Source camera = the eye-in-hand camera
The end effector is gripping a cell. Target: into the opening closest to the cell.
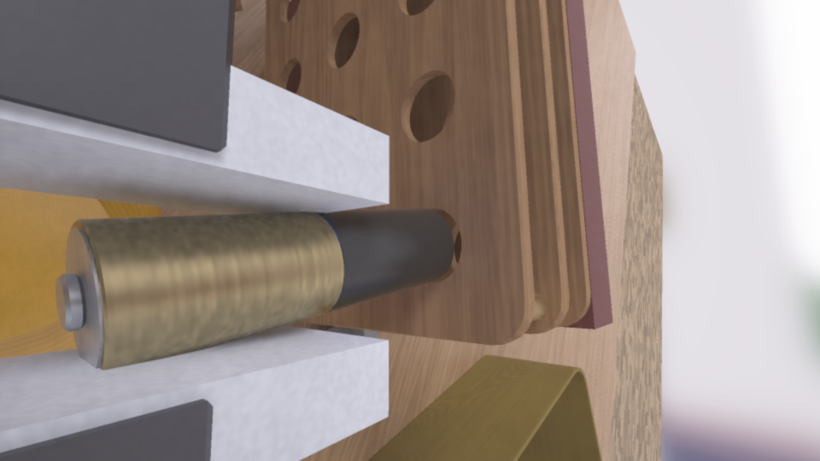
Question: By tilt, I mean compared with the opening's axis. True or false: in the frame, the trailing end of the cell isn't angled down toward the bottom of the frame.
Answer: False

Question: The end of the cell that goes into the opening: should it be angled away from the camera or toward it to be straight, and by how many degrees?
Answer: Toward the camera, 5°

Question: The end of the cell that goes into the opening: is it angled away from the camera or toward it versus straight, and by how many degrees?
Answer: Away from the camera, 5°

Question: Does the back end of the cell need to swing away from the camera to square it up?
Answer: Yes
